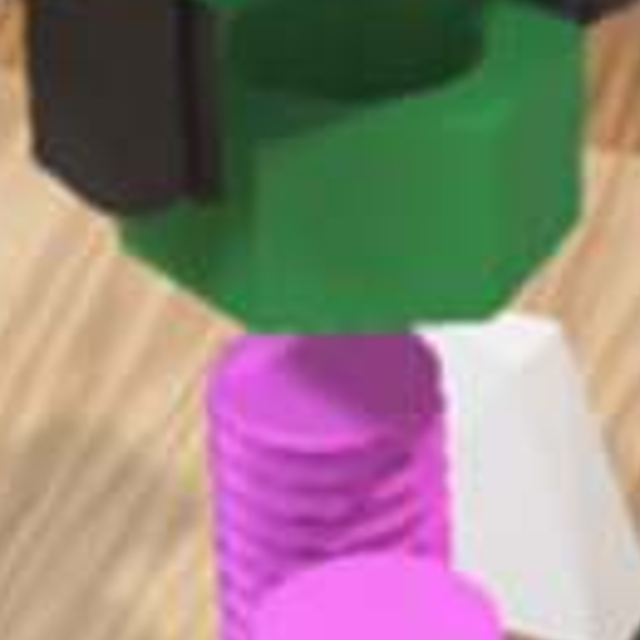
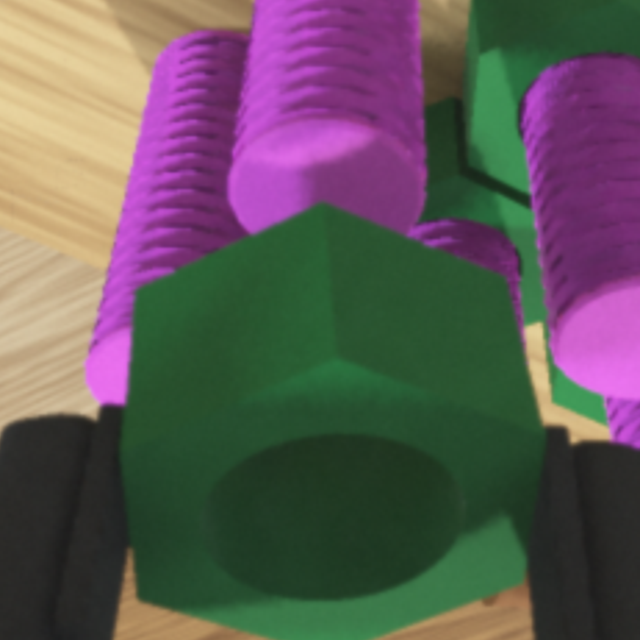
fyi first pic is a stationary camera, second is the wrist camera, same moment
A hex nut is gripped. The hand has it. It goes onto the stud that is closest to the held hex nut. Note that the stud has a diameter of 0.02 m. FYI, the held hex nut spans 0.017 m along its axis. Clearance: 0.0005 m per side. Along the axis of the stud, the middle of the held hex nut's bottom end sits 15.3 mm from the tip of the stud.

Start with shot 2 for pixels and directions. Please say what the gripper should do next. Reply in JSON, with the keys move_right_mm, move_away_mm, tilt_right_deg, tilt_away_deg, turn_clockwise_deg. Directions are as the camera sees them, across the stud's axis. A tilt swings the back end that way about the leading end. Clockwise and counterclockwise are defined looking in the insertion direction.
{"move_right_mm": -0.2, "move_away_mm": -4.6, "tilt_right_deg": -6, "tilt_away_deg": 3, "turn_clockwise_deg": 0}
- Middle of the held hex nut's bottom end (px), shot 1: [351, 236]
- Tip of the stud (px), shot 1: [324, 371]
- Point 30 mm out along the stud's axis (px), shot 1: [307, 55]
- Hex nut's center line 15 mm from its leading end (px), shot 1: [352, 66]
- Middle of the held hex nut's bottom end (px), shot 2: [320, 355]
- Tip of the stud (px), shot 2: [326, 197]
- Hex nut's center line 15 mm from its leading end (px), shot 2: [331, 500]
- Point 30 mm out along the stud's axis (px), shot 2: [312, 468]
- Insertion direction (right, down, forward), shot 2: [0.05, -0.58, 0.81]
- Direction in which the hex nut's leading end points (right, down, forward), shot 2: [-0.05, -0.53, 0.84]
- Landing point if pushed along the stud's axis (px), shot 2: [326, 231]
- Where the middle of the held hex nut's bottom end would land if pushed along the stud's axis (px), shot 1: [359, 395]
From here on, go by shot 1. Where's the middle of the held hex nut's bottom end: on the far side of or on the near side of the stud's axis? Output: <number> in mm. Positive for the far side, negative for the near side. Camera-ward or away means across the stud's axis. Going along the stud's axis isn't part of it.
-3.7
